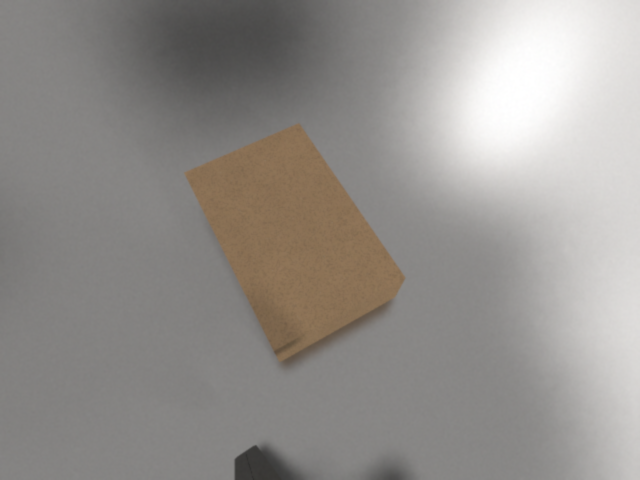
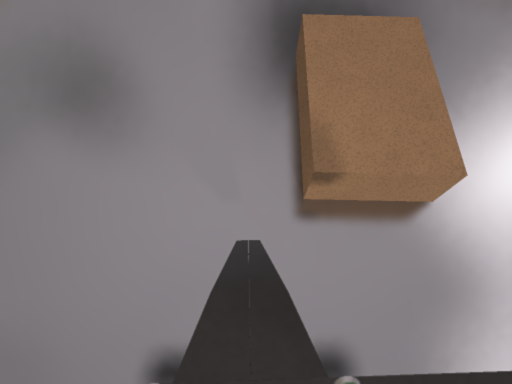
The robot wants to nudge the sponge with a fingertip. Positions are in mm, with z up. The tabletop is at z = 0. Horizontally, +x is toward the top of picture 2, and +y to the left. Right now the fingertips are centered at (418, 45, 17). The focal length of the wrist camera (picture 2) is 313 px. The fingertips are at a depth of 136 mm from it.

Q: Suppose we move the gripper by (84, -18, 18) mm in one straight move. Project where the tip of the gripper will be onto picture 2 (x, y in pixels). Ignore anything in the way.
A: (286, 68)

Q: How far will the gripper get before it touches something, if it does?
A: All the way
